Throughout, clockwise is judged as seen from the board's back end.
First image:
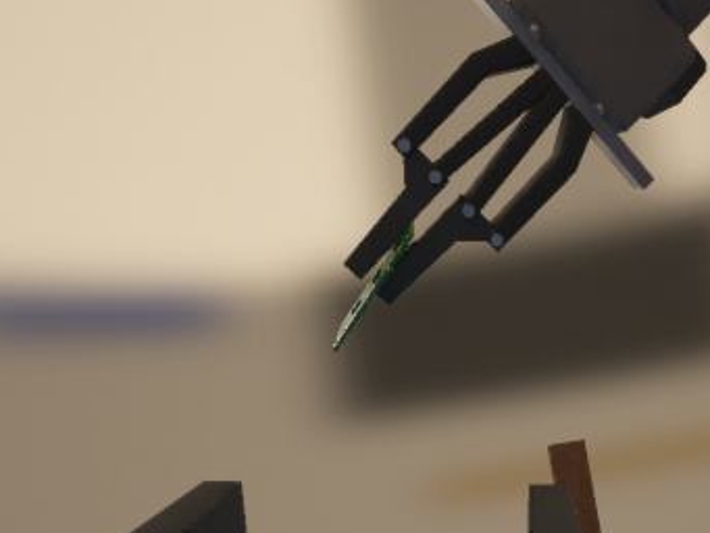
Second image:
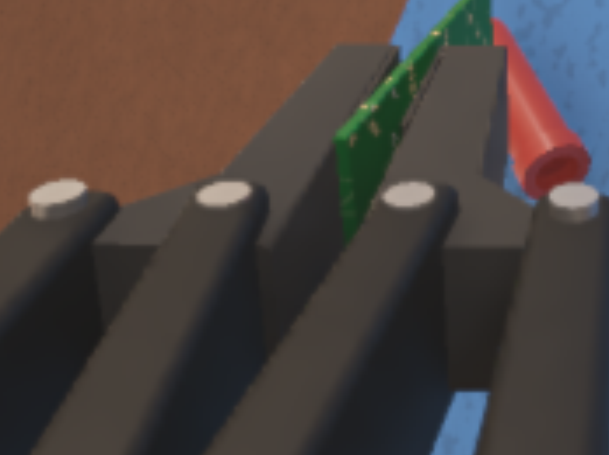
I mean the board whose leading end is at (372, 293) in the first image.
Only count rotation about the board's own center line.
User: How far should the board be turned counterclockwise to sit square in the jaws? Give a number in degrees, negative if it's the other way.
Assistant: 9
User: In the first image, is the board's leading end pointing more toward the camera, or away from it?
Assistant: Toward
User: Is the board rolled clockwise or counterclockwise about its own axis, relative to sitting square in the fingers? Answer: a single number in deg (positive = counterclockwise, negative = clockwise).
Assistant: -9
